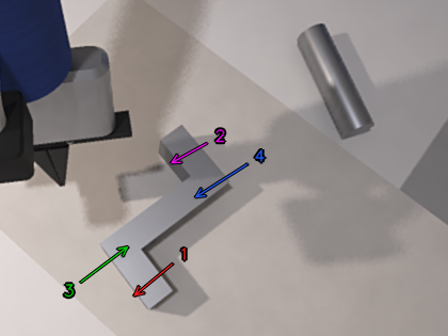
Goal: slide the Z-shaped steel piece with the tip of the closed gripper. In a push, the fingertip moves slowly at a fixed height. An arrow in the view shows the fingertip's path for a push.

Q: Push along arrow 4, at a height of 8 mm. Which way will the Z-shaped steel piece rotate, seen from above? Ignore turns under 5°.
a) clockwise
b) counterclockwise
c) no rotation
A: c
